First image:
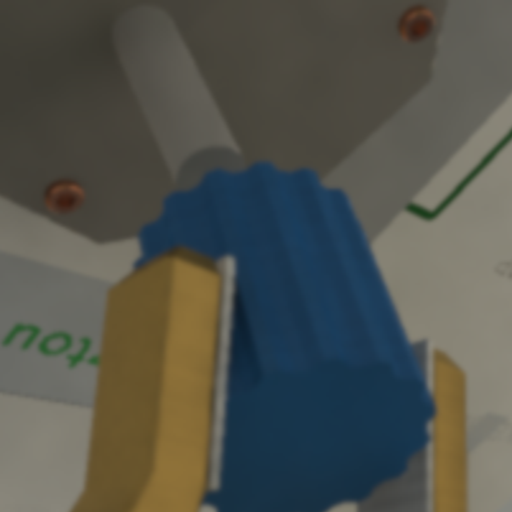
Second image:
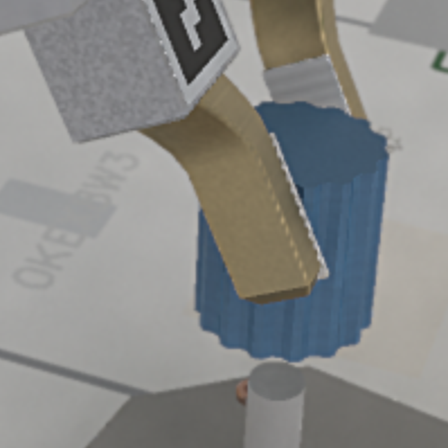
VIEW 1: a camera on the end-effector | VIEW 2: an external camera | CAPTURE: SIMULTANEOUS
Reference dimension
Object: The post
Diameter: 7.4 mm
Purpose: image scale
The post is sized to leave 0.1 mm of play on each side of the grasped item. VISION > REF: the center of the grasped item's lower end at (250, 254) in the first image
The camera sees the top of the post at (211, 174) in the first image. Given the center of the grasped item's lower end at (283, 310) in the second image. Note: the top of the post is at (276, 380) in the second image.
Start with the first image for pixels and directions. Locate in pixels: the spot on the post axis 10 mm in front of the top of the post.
(243, 241)
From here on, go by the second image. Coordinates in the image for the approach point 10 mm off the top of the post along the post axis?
(281, 322)
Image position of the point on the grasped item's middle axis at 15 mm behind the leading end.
(291, 206)
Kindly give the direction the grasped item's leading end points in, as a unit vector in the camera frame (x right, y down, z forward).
[-0.07, 0.88, 0.46]
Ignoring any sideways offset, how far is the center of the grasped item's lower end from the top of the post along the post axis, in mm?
11.9 mm
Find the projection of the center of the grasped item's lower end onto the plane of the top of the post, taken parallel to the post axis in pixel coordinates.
(277, 380)
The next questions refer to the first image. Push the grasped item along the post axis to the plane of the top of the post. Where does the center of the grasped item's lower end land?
(211, 173)
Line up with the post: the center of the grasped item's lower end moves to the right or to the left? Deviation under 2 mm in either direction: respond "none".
none
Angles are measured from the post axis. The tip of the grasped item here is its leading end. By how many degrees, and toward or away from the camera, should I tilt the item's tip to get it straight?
5 degrees, toward the camera.
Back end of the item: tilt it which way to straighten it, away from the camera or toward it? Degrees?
Away from the camera, 5°
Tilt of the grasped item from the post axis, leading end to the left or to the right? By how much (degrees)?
Right, 6°
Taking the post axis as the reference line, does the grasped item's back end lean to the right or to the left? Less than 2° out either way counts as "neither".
Left
